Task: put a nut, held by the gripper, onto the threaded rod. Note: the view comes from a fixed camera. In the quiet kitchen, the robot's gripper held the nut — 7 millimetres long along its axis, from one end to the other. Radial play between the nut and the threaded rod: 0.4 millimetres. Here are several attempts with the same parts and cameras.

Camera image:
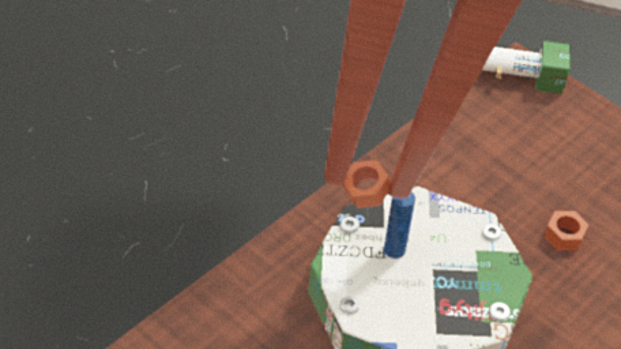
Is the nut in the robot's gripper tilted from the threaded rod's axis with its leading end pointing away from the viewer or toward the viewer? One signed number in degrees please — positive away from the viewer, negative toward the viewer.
10

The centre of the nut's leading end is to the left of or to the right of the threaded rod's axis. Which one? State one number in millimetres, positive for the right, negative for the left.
-11.3

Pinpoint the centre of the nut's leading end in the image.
(368, 190)

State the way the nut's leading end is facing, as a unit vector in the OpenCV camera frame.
[0.20, 0.49, 0.85]

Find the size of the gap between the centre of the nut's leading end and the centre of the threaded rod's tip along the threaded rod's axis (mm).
2.1 mm

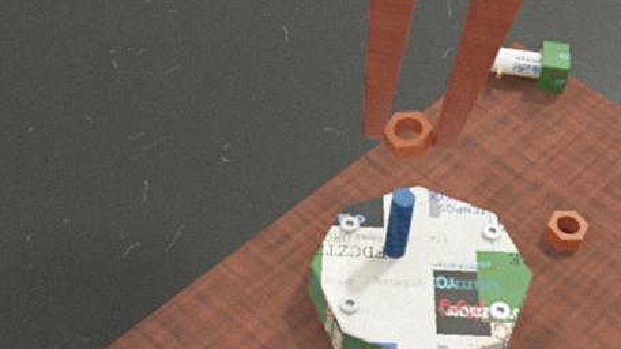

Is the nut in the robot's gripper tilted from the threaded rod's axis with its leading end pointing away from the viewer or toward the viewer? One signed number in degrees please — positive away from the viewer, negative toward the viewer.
8

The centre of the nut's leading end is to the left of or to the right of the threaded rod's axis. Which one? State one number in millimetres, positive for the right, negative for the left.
-1.3

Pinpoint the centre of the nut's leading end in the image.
(409, 143)

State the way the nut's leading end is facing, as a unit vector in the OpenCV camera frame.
[0.10, 0.52, 0.85]

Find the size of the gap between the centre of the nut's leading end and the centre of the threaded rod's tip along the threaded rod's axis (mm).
23.7 mm
